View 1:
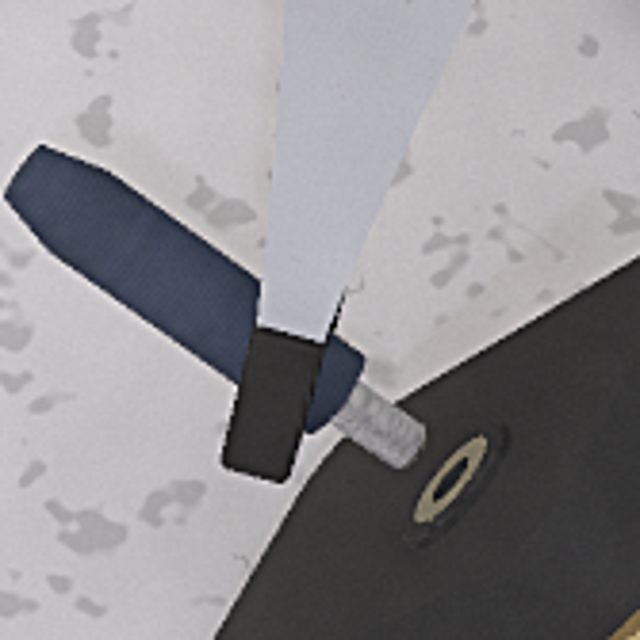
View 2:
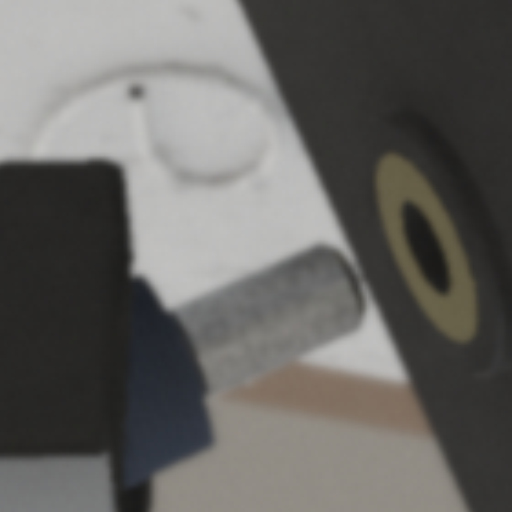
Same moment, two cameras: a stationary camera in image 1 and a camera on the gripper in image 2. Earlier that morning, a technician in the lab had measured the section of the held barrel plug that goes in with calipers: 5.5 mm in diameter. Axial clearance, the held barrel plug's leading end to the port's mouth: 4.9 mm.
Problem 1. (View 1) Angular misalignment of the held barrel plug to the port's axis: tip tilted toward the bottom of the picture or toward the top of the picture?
up

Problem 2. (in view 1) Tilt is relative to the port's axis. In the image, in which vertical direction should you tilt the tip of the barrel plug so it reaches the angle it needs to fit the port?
Down

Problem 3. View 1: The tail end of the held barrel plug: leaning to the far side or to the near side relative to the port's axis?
near side

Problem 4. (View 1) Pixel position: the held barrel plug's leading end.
(415, 452)

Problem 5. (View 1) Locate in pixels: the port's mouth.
(450, 480)

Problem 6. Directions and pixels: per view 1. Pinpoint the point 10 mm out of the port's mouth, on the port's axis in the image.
(379, 423)

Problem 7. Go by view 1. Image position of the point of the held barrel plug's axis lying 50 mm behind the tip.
(34, 180)

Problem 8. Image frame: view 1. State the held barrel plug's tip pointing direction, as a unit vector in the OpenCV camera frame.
[0.78, 0.55, 0.31]

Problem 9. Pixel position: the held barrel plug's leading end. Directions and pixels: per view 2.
(351, 280)

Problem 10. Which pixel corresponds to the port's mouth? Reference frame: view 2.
(426, 247)

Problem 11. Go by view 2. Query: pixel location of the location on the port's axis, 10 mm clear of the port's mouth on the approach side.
(271, 315)

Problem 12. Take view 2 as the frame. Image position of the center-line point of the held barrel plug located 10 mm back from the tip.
(191, 352)

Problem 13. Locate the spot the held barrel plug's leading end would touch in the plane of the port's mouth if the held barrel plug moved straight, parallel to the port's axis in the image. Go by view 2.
(426, 247)

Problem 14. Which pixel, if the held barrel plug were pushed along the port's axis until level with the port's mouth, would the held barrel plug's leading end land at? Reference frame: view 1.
(450, 479)
